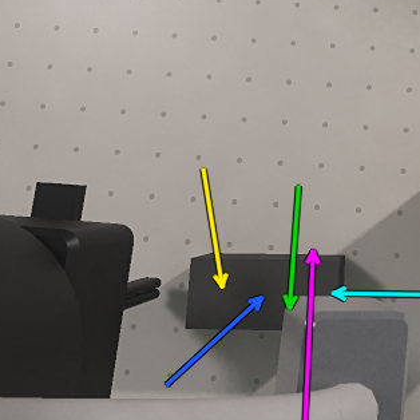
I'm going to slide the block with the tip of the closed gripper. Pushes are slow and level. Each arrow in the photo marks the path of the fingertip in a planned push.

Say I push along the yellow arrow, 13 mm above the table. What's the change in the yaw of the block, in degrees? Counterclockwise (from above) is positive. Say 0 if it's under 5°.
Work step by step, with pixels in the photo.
The push goes from [203, 169] to [222, 286].
In the photo, it goes mostly down.
The center of mass is at [269, 290].
The push's line passes left of the center of mass.
Pushing down, left of the center of mass, turns it counterclockwise.
Answer: 23
